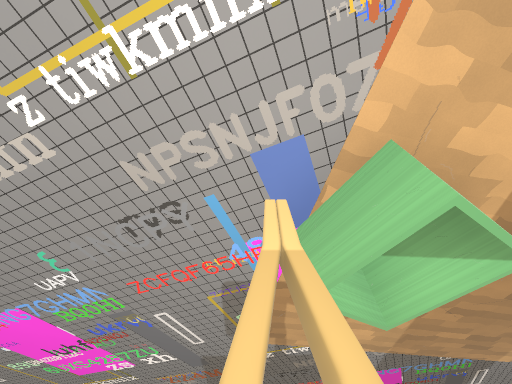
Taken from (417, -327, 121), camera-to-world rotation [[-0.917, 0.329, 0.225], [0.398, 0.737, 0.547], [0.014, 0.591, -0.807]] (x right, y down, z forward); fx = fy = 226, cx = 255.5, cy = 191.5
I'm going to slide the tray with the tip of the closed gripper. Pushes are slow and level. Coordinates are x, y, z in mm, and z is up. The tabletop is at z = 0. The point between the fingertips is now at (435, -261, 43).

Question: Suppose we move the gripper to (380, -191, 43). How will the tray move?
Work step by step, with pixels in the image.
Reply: The push goes from (274, 211) to (408, 266).
In the image, it goes mostly right.
The center of mass is at (384, 238). Projected to the push's height, it's at (403, 267).
The push's line passes through the center of mass.
Pushing right, through the center of mass, slides it with almost no turn.
Answer: It slides along with almost no turn.

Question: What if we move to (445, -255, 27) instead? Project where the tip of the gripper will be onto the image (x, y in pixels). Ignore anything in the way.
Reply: (258, 205)

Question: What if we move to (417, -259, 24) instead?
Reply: (306, 177)

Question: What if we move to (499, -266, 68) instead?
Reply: (132, 289)

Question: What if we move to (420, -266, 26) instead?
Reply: (295, 170)

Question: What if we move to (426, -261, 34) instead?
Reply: (290, 192)

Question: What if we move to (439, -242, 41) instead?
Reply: (279, 236)

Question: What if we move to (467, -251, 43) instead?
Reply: (223, 244)
